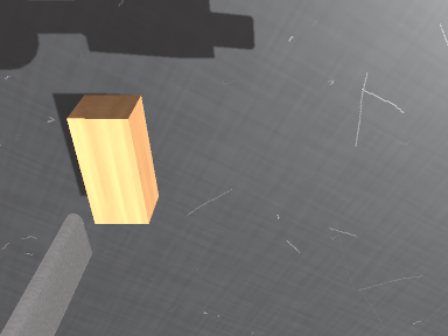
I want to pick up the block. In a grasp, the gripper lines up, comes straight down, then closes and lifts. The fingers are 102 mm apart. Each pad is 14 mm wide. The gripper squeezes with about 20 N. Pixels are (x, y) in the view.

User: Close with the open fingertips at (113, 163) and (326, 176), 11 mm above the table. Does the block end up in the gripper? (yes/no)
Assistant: no
